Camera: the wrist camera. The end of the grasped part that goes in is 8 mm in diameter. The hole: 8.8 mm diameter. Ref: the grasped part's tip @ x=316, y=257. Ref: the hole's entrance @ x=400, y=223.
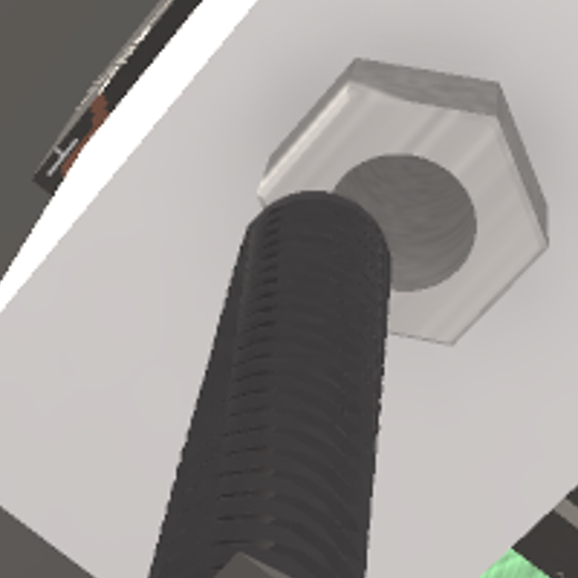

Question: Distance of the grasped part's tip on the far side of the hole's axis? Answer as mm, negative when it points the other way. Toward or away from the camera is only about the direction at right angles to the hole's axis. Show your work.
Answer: Tip at x=316, y=257, hole at x=400, y=223
Gap along the axis ≈ 11.4 mm
Pushed straight in, it lands at x=337, y=173
Its miss has a component of 36.2 px towards the camera
Scale that way ≈ 15.76 px/mm
Offset = 36.2 / 15.76 = 2.3 mm
=> -2.3
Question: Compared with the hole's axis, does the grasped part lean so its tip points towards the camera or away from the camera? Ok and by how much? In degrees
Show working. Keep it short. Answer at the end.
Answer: If it were straight, the grasped part would be seen about 26° from end-on
It's seen about 24° from end-on
Its tail end leans 26 - 24 = 2° towards the camera, so its tip points away from the camera
=> 2 deg away
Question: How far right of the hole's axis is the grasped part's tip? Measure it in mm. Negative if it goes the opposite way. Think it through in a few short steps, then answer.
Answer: Tip at x=316, y=257, hole at x=400, y=223
Gap along the axis ≈ 11.4 mm
Pushed straight in, it lands at x=337, y=173
Its miss has a component of 71.5 px left
Scale that way ≈ 17.37 px/mm
Offset = 71.5 / 17.37 = 4.1 mm
=> -4.1
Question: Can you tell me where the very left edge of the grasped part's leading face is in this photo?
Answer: x=244, y=242
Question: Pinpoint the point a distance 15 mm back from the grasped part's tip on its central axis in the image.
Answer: x=291, y=392
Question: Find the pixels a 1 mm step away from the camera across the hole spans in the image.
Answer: 15.7
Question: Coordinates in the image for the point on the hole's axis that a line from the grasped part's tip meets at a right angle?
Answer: x=386, y=313
